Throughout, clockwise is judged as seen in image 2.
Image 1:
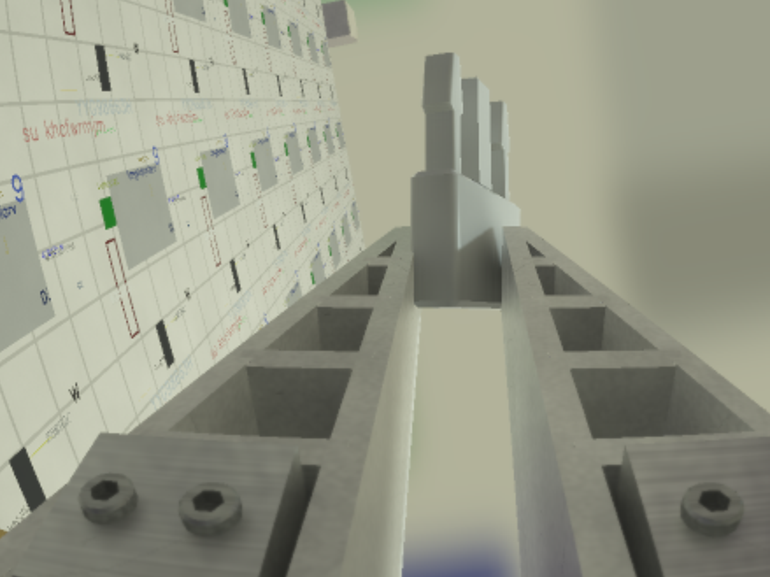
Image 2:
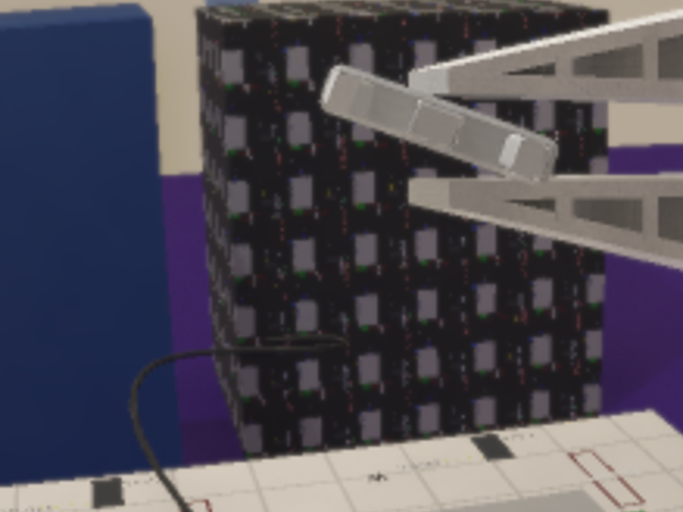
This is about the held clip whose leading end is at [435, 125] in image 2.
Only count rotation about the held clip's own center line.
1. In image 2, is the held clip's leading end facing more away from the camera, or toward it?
Toward

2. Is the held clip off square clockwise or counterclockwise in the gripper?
Clockwise
